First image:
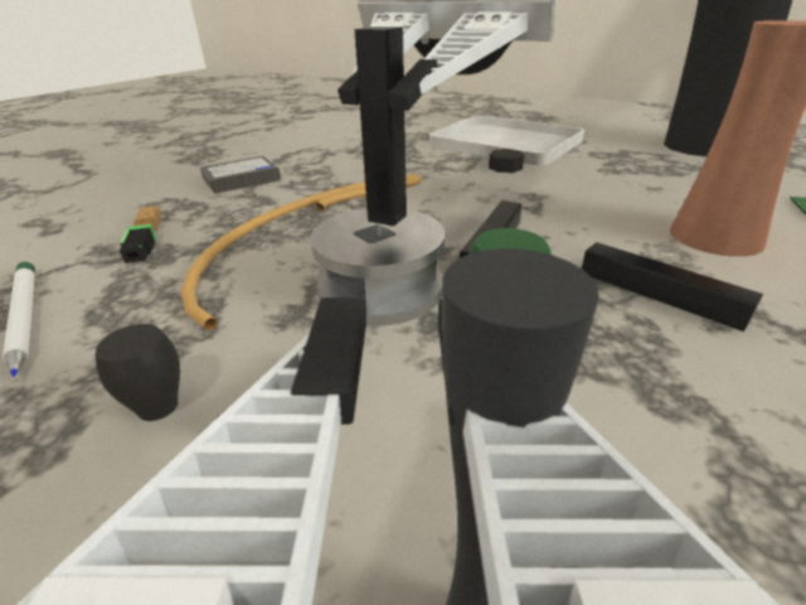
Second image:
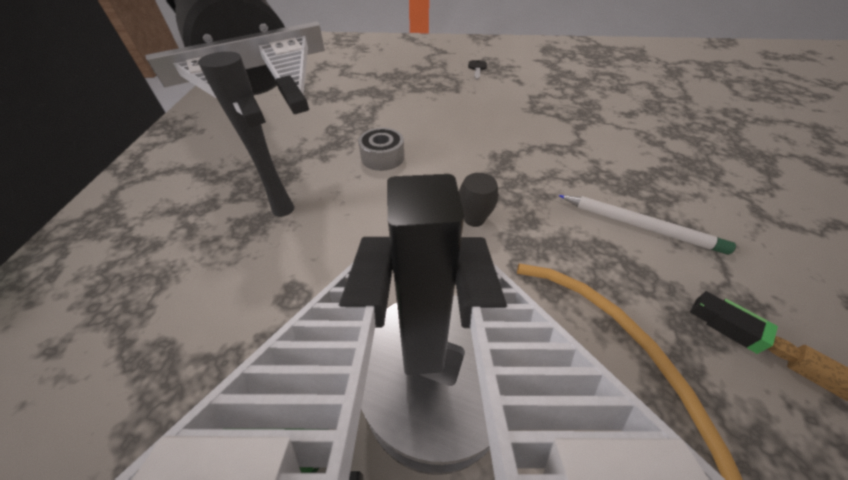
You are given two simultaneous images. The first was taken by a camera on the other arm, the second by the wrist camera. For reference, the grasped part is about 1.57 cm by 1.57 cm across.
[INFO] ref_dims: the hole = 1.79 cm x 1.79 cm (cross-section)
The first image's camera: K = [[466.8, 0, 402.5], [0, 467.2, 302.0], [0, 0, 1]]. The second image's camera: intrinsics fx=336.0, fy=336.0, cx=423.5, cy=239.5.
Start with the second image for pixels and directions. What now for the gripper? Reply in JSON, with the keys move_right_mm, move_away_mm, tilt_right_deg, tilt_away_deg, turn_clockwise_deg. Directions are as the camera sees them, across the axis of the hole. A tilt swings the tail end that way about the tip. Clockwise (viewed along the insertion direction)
{"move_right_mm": 7.5, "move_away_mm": 2.0, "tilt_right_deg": 0, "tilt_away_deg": 0, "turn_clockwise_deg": 25}
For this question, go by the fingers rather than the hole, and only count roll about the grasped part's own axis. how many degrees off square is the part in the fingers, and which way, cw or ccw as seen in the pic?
5.0° ccw
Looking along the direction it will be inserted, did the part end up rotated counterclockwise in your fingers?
Yes
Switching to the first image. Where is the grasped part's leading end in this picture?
[387, 218]
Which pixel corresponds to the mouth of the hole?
[374, 233]
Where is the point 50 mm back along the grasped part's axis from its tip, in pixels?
[382, 113]
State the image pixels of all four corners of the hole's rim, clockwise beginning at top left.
[350, 233], [377, 223], [398, 234], [370, 244]
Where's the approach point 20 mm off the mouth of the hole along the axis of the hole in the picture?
[372, 197]
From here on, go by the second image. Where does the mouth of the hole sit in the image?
[440, 360]
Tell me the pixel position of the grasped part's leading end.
[422, 354]
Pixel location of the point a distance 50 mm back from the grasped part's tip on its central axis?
[423, 284]
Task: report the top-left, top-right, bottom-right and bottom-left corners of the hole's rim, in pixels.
[428, 334], [466, 348], [454, 388], [413, 372]
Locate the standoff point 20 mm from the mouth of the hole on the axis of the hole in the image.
[442, 339]
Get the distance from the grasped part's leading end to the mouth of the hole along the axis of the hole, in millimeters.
9.7 mm
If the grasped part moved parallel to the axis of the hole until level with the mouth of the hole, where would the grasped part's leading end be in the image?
[422, 363]
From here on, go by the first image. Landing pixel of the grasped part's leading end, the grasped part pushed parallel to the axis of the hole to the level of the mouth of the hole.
[388, 235]
